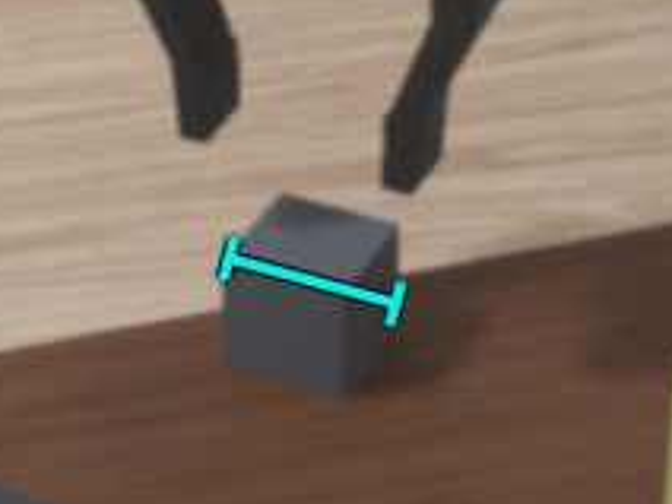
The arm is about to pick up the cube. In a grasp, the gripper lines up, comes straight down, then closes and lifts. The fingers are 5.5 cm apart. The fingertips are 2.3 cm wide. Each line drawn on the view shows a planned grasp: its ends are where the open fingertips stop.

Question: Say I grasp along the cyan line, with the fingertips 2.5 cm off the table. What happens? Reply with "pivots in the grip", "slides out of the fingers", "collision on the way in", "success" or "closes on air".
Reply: success
